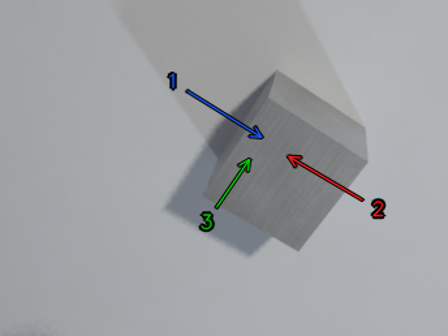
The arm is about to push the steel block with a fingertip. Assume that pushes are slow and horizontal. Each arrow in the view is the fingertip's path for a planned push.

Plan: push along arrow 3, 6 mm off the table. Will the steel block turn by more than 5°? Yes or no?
Yes
